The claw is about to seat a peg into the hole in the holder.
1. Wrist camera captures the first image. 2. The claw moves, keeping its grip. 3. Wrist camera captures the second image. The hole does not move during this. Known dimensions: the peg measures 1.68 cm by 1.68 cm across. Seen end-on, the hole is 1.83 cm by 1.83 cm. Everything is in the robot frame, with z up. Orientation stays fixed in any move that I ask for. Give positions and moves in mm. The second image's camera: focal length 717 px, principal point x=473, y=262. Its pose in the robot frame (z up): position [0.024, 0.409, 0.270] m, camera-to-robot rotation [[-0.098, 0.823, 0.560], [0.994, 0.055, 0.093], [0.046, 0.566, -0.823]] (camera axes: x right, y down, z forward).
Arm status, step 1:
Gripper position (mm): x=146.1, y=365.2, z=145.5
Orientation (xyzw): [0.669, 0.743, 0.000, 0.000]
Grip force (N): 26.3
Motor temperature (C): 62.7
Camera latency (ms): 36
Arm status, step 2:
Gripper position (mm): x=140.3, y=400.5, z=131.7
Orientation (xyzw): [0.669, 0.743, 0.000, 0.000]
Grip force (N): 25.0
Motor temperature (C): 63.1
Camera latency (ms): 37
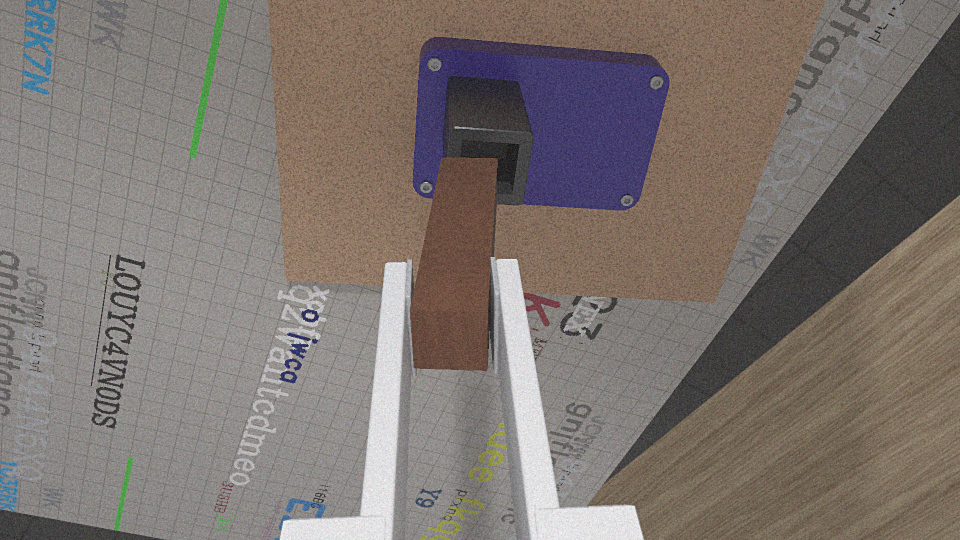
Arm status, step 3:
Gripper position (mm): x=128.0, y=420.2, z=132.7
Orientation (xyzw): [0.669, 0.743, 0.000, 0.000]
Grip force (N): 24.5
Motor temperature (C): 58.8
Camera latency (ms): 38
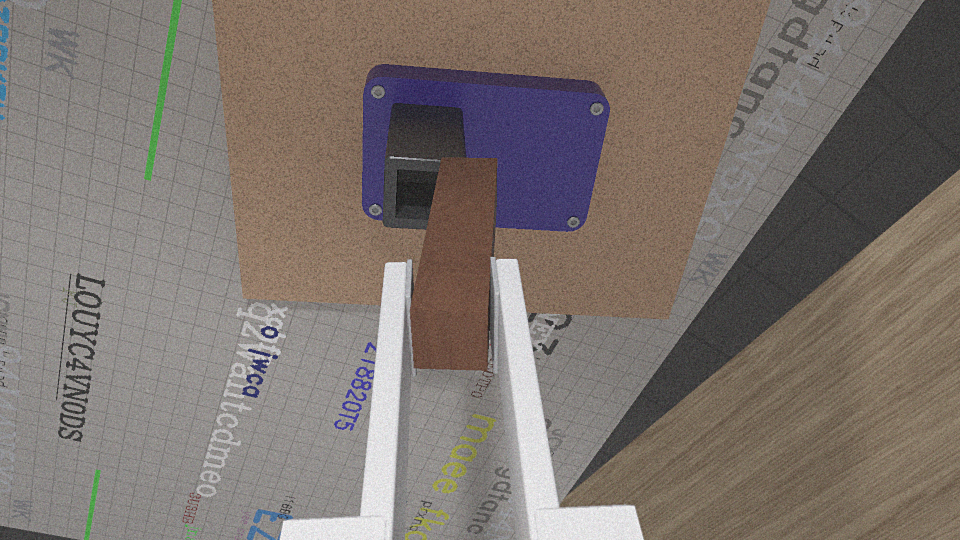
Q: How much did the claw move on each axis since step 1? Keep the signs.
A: x=-18.1, y=55.0, z=-12.8
